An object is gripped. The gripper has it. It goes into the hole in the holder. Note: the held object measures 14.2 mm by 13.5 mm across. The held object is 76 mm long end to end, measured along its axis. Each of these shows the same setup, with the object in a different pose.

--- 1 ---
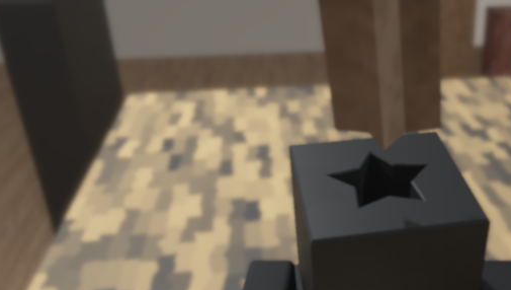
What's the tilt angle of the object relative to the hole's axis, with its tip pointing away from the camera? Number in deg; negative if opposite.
2
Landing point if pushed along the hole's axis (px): [387, 187]

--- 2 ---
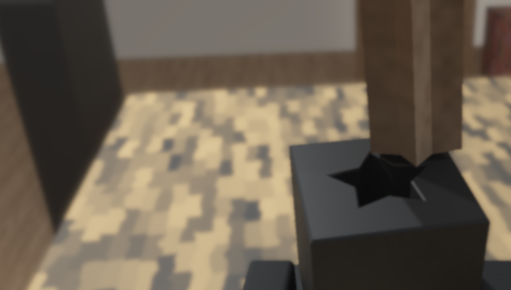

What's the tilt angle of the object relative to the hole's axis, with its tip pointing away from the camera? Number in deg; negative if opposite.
-4
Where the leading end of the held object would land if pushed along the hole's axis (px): [415, 149]

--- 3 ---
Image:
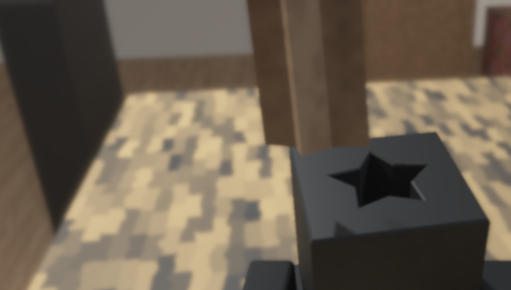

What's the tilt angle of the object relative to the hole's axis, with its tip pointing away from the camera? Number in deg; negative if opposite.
-15
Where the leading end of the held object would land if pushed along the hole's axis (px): [325, 204]

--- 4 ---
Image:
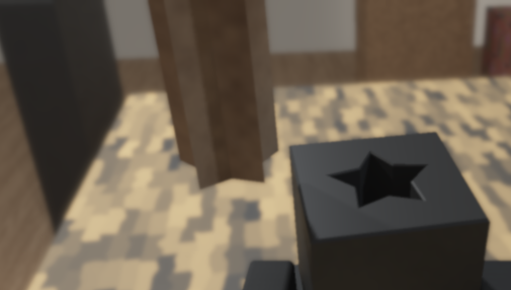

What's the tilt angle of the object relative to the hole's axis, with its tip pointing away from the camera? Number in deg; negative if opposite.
0
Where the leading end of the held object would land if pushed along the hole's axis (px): [233, 182]

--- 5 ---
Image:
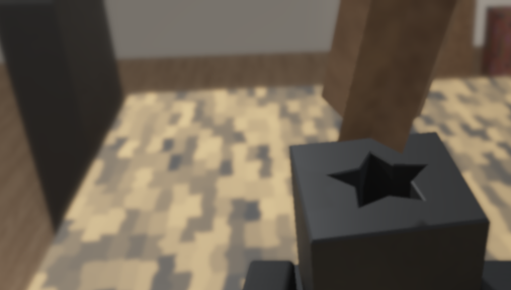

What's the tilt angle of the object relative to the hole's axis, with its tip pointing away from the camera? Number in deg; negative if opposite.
14
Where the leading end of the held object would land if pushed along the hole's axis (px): [370, 183]

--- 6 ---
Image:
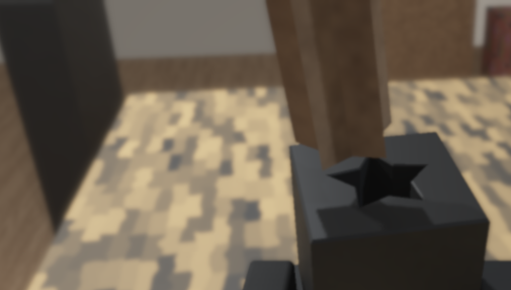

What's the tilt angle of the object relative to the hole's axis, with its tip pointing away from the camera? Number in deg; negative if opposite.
3
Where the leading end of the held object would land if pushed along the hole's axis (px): [347, 181]

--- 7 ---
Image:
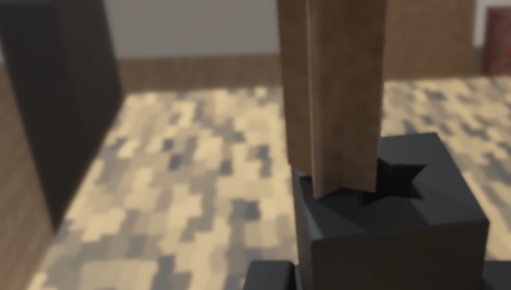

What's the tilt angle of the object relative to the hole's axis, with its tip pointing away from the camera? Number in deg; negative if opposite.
8
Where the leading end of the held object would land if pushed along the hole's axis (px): [337, 174]

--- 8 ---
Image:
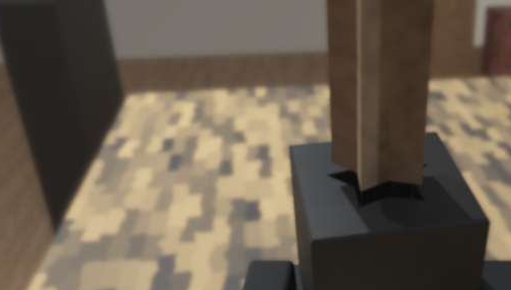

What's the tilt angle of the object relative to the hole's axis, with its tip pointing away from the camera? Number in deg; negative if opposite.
0
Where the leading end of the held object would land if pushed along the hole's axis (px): [381, 178]
